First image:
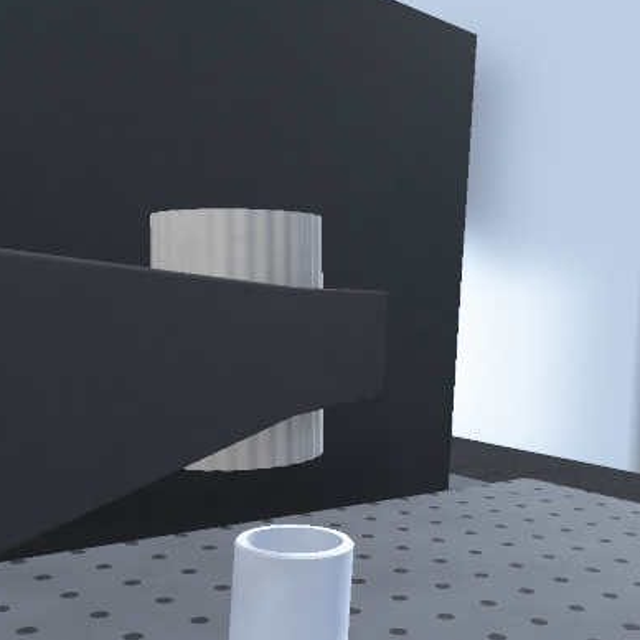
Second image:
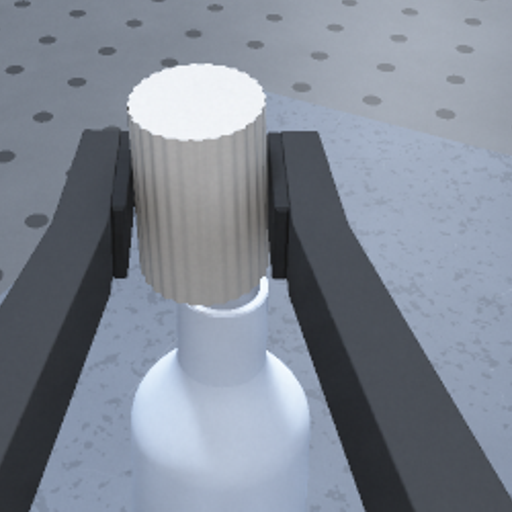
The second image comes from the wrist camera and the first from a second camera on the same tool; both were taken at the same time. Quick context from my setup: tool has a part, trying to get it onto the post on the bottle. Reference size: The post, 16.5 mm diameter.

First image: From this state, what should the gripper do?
Swing the part's top 3.9° right, pivoting on its lower end. Move the part 8 mm right and 6 mm away from the camera. Then guide it straight on.

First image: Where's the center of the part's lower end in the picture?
(240, 453)

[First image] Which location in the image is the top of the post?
(295, 539)

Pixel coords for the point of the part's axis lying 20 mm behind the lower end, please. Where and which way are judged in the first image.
(238, 301)

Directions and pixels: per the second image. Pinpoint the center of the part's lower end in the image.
(204, 258)

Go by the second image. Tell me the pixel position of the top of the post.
(222, 284)

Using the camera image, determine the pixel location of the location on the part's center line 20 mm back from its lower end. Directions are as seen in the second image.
(199, 159)

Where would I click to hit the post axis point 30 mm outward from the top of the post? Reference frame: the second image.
(225, 139)

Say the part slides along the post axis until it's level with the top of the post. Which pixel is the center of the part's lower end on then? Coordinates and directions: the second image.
(204, 321)

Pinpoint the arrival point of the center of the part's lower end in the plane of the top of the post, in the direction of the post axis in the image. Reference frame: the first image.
(234, 551)

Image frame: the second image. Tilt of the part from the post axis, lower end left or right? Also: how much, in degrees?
right, 2.9°
